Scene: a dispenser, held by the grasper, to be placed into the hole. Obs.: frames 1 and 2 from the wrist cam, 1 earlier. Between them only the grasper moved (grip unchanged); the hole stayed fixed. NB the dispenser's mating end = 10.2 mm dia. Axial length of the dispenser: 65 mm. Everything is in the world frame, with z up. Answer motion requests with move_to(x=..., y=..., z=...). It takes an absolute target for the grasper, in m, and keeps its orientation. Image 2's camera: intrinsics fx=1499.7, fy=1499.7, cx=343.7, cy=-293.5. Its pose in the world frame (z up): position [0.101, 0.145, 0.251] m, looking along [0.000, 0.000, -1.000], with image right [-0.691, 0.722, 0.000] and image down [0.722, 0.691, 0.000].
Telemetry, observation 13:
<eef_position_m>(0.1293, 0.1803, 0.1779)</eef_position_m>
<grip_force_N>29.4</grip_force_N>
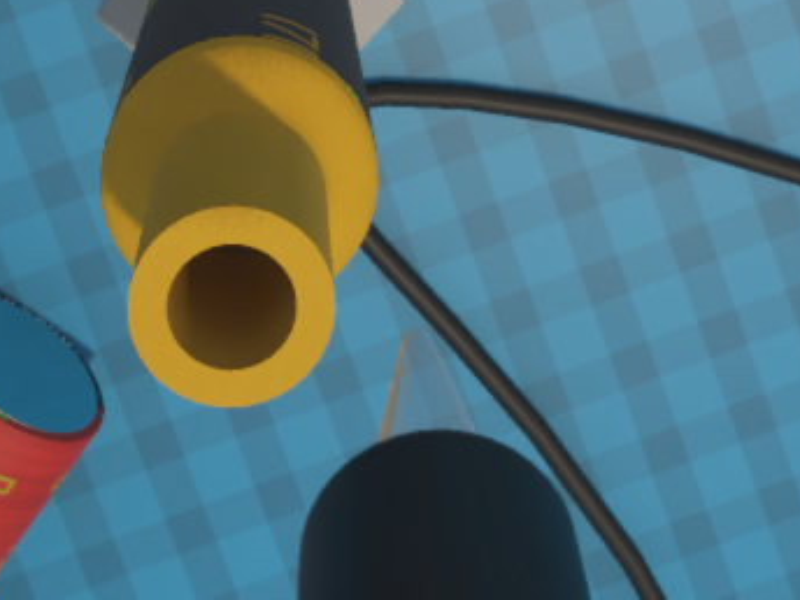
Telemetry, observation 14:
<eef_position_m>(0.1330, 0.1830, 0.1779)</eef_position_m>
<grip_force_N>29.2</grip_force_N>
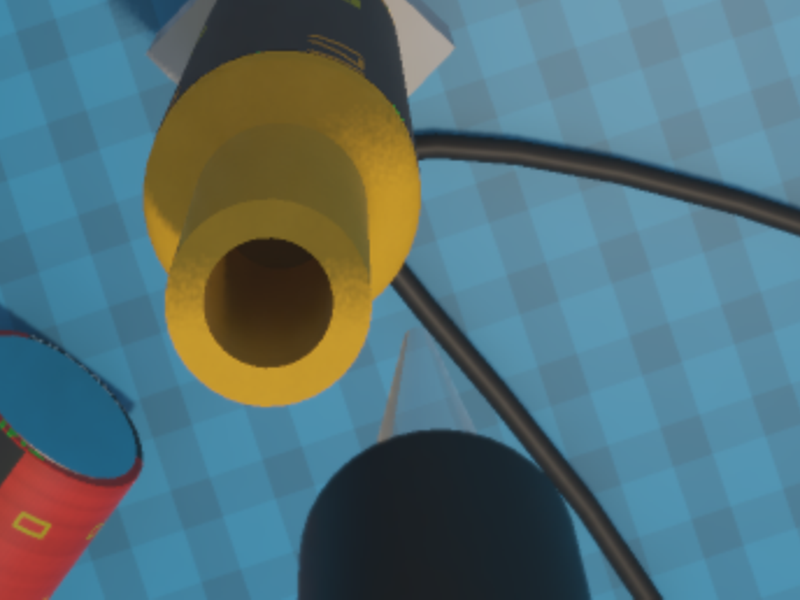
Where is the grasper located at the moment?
(0.1330, 0.1830, 0.1779)

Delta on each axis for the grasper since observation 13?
(0.0037, 0.0027, 0.0000)
